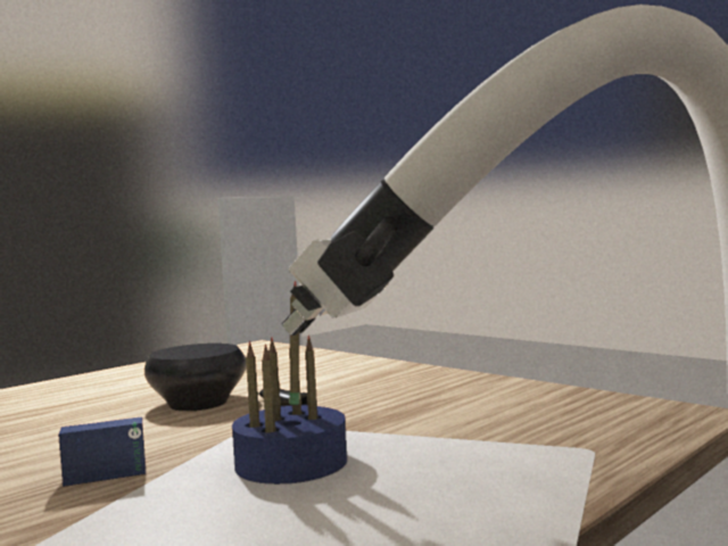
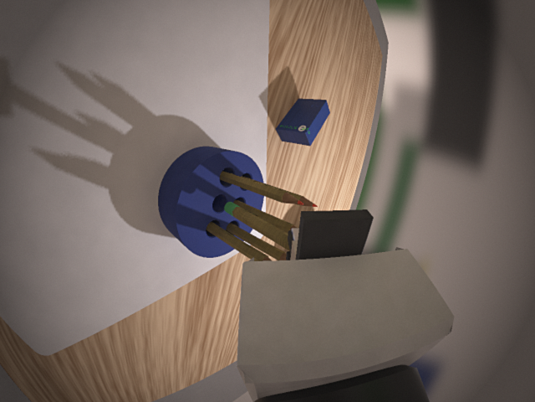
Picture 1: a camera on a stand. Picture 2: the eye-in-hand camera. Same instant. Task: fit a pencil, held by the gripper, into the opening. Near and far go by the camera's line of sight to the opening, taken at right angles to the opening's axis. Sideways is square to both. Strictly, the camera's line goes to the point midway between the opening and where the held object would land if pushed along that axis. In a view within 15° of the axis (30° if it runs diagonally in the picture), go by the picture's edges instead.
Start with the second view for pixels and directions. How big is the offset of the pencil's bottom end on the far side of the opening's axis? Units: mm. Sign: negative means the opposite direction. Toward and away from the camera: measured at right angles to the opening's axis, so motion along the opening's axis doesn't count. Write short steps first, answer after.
The second view: leading end at [228, 206], opening at [220, 203]
The first view: leading end at [294, 404], opening at [292, 423]
Let g be the gap along the axis, d the offset away from the second view's camera, and s the offset downward in the second view
s ≈ -0.8 mm
In the second view it looks 6.8 mm out along the axis: 0.68 g + 0.74 d = 6.8
In the first view it looks 16.7 mm out along the axis: 0.96 g + 0.26 d + 0.1 s = 16.7
Solving: g = 20.0 mm, d = -9.1 mm
Answer: -9.1
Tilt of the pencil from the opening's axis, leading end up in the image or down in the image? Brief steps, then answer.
Leading end at [228, 206]
50 mm back along its center line: [273, 233]
If it were straight, that would be at [276, 230]
The difference has a component of 4.2 px down in the image
At about 1.53 px/mm, that's 4.2 / 1.53 = 2.7 mm
Its tail end leans asin(2.7 / 50) = 3° that way, so its leading end points up in the image
Answer: Up
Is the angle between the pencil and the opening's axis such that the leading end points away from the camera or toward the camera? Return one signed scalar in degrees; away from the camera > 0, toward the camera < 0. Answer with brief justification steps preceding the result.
Leading end at [228, 206]
50 mm back along its center line: [273, 233]
If it were straight, that would be at [276, 230]
The difference has a component of 1.2 px toward the camera
At about 0.77 px/mm, that's 1.2 / 0.77 = 1.6 mm
Its tail end leans asin(1.6 / 50) = 2° that way, so its leading end points away from the camera
Answer: 2
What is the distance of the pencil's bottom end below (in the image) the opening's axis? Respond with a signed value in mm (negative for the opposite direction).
-0.8
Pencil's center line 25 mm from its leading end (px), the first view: [294, 376]
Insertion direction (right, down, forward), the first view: [0.05, 1.00, 0.08]
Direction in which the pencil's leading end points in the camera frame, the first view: [-0.02, 1.00, 0.08]
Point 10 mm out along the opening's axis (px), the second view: [227, 207]
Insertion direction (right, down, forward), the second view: [-0.76, -0.29, 0.59]
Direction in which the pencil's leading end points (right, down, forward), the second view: [-0.71, -0.33, 0.62]
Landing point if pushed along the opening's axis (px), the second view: [214, 199]
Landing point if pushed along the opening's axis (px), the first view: [295, 425]
